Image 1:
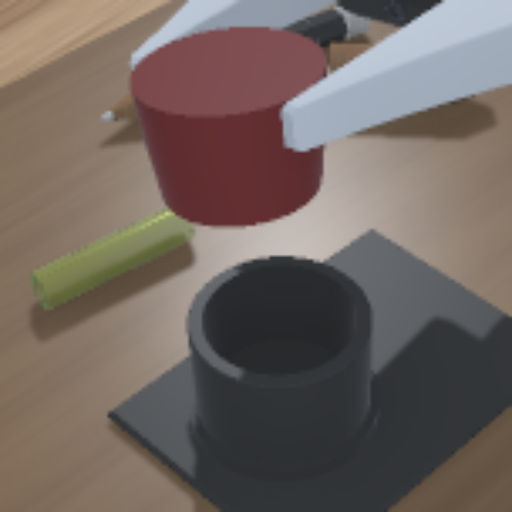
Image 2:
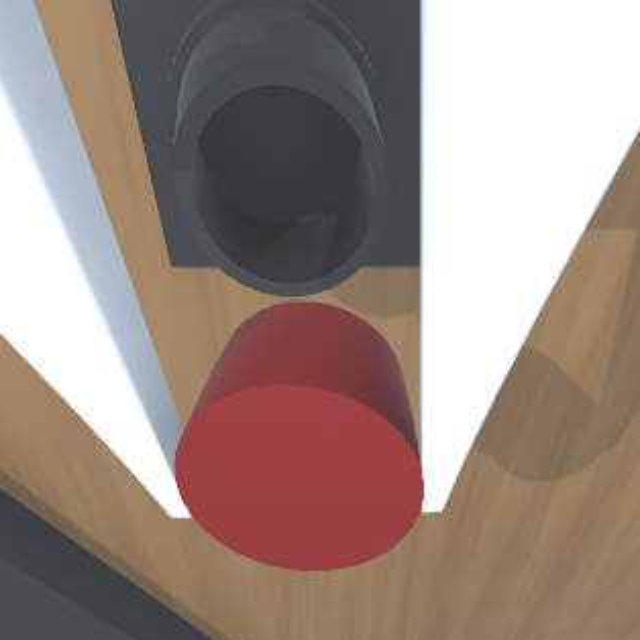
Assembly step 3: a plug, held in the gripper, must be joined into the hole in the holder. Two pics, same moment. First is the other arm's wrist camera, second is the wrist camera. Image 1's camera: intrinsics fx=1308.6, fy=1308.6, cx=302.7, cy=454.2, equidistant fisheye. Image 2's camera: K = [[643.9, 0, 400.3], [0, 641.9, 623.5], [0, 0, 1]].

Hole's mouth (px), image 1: [279, 317]
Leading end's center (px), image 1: [241, 182]
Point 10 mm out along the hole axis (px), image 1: [278, 283]
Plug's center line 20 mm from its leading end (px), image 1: [229, 87]
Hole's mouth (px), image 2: [285, 195]
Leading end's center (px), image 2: [313, 391]
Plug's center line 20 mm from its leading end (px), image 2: [303, 474]
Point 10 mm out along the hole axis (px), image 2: [287, 223]
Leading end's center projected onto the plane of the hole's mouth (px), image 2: [298, 248]
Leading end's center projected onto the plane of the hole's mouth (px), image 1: [252, 345]

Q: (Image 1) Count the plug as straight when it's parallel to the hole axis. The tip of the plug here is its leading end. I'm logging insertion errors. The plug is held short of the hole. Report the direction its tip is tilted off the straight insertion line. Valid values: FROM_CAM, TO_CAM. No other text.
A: TO_CAM

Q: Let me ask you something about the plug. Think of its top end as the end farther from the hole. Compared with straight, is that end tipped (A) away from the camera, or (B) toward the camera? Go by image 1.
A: A

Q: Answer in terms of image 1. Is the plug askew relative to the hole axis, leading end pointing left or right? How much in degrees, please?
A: Right, 3°

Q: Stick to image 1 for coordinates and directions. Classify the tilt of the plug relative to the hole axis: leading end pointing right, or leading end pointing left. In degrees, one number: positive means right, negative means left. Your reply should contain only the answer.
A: 3

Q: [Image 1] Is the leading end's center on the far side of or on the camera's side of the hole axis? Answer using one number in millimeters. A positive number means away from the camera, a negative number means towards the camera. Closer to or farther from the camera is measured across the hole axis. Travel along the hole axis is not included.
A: -7.8

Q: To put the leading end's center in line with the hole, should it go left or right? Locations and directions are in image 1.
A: Right

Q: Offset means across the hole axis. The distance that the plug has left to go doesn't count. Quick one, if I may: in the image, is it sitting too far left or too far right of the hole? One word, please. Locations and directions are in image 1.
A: left

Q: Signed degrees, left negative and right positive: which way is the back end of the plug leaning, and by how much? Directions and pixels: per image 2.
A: -8°

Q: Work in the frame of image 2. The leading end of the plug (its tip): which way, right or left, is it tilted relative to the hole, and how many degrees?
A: Right, 8°
